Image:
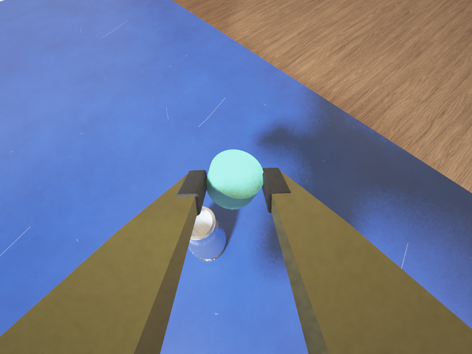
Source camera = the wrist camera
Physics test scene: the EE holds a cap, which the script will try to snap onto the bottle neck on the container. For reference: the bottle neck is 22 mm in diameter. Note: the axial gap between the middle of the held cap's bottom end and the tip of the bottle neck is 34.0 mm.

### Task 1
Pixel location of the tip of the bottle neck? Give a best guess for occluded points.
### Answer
(197, 221)

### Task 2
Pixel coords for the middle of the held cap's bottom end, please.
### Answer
(230, 185)

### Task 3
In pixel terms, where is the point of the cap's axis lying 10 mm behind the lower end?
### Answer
(235, 176)

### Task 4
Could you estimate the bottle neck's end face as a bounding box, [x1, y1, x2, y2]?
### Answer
[180, 205, 214, 239]

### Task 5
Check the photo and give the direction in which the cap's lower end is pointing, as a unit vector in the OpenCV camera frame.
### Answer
[-0.23, 0.46, 0.86]

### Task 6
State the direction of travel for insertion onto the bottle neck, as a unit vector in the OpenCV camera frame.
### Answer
[0.02, 0.48, 0.88]

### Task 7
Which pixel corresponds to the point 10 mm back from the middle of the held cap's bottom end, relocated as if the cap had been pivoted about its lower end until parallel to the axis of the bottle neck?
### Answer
(230, 176)

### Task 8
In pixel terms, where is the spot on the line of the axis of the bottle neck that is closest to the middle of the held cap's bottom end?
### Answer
(186, 200)

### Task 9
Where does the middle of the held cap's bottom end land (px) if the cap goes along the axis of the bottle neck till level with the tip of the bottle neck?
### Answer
(232, 209)

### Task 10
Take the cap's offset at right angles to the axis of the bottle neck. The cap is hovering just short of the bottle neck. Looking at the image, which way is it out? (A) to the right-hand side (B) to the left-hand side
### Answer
A

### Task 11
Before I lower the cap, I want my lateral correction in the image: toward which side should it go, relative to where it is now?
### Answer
The left.

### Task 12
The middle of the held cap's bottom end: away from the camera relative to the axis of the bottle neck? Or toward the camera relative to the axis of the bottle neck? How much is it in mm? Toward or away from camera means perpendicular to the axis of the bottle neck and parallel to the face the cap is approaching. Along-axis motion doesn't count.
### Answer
Away, 1.3 mm

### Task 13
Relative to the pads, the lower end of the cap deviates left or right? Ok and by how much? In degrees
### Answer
Left, 15 deg

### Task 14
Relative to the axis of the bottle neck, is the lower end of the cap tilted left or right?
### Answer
Left

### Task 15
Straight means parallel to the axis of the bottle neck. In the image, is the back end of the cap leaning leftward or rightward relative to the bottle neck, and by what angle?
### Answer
Rightward, 14°

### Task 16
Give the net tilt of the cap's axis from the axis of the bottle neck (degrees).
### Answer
14 deg
